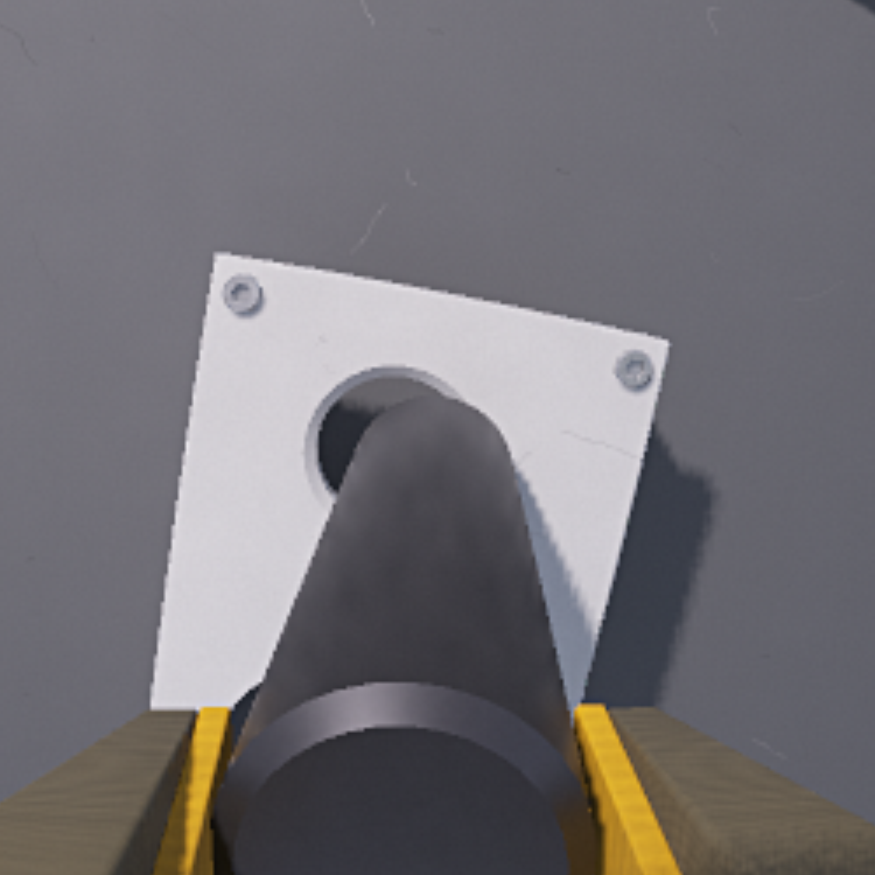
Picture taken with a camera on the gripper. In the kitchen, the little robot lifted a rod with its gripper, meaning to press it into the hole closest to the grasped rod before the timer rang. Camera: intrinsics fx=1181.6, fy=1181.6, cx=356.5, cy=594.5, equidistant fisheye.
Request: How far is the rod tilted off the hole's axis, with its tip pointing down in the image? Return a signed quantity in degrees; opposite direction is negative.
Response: 0
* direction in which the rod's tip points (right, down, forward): [0.08, -0.31, 0.95]
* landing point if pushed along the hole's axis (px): (430, 459)
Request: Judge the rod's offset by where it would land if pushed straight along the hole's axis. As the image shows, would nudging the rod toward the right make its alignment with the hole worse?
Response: Yes
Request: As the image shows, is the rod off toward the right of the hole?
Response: Yes
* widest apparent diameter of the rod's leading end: 135 px
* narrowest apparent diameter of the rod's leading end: 131 px
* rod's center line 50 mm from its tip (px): (425, 563)
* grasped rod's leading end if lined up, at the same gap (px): (394, 467)
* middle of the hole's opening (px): (393, 454)
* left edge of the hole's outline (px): (315, 454)
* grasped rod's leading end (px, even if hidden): (432, 472)
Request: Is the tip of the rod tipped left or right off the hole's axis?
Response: right
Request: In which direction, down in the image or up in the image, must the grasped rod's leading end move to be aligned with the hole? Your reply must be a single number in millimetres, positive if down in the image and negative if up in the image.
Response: -0.8
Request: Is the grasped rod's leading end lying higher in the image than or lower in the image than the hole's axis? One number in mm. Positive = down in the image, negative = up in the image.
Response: 0.8
